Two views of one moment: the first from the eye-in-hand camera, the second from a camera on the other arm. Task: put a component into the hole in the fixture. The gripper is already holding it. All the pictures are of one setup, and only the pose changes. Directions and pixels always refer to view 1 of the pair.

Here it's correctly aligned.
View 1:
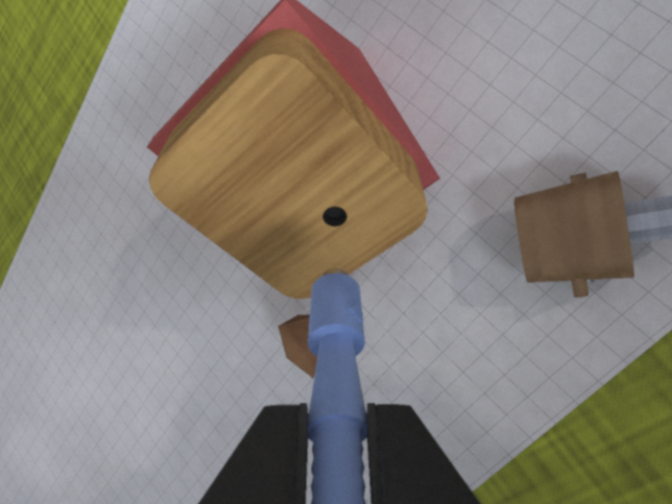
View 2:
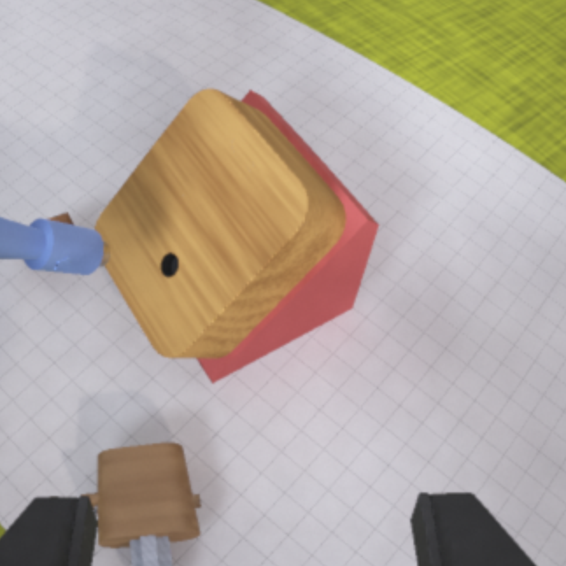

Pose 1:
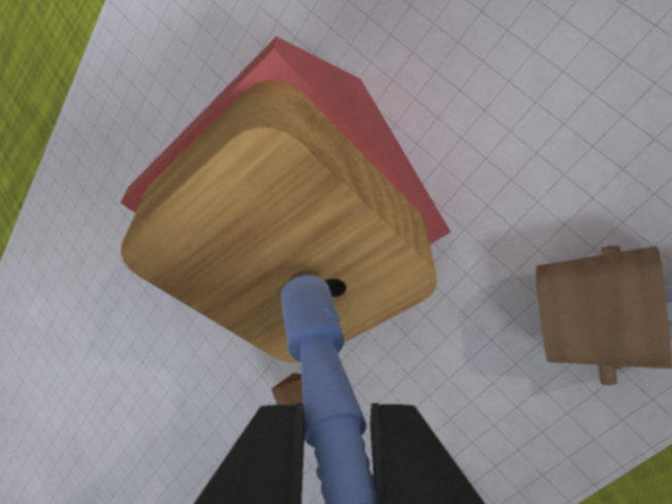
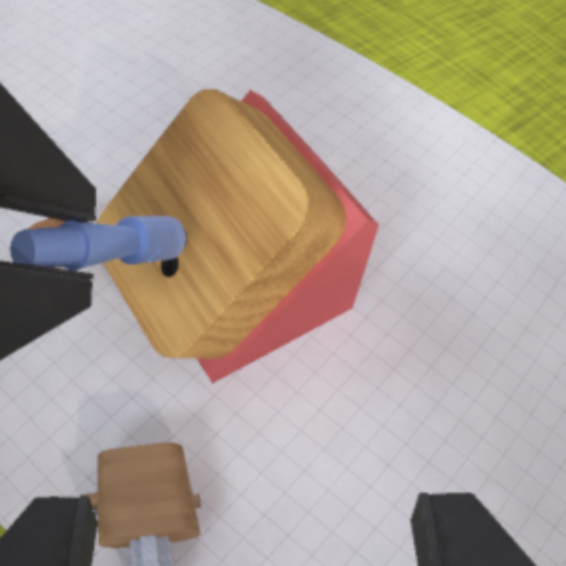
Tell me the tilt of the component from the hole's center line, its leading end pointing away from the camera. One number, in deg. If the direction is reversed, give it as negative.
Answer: 5
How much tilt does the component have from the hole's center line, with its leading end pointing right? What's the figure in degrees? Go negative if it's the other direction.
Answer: -11
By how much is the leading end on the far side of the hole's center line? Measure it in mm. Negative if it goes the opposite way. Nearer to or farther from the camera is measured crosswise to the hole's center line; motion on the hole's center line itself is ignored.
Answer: -4.2
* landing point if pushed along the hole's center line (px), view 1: [302, 276]
